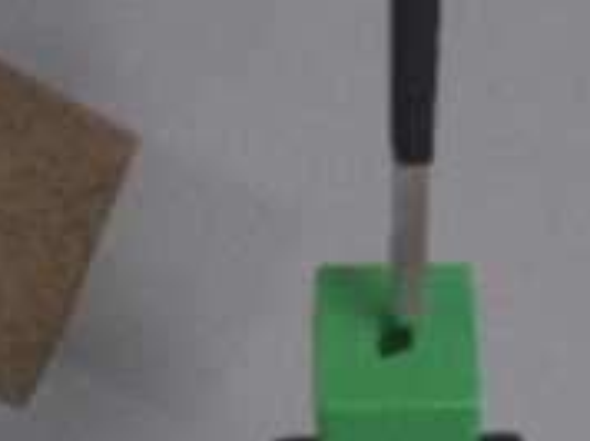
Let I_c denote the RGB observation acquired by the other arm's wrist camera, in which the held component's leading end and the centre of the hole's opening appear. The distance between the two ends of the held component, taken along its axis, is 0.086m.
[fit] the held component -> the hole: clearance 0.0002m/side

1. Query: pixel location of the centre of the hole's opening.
(395, 330)
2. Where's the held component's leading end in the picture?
(407, 313)
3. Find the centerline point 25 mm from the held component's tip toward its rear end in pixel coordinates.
(414, 7)
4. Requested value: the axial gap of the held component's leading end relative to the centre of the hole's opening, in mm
2.1 mm
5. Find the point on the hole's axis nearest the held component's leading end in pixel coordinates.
(394, 313)
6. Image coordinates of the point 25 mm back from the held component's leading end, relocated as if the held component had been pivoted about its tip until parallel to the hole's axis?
(403, 61)
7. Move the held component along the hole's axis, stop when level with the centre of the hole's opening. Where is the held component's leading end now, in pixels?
(408, 330)
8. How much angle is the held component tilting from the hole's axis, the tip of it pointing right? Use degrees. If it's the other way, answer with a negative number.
-2.2
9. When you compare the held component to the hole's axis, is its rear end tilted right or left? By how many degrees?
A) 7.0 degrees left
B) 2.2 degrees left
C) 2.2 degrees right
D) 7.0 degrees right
C
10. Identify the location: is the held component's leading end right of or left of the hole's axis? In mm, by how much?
right, 1.2 mm
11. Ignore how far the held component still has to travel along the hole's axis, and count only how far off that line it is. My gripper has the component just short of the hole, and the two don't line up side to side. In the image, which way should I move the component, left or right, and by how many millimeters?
Left, 1.2 mm
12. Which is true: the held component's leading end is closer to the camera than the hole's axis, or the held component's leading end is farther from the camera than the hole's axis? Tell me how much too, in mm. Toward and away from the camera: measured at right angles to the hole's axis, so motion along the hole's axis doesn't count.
closer, 0.1 mm
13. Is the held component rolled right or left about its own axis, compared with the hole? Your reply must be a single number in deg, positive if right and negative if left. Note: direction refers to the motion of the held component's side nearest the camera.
5.4
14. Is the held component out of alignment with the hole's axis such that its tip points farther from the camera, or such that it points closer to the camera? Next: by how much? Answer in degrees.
closer, 20.8 degrees
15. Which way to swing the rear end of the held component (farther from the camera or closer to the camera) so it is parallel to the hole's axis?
closer
